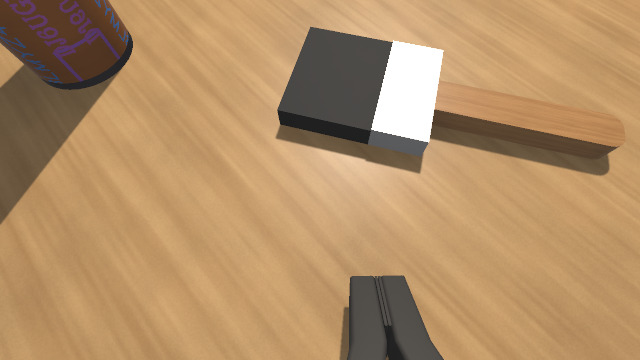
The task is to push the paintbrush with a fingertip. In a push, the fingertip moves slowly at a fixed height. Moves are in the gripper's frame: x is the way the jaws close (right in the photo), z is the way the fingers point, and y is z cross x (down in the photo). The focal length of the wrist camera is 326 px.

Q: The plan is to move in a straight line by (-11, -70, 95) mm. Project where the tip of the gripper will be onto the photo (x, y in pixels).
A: (337, 58)

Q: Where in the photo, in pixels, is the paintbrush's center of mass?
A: (413, 97)

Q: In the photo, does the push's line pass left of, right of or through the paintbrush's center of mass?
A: Left of it

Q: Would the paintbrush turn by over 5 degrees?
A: Yes.

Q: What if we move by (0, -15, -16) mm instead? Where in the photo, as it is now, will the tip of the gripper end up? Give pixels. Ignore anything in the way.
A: (387, 298)
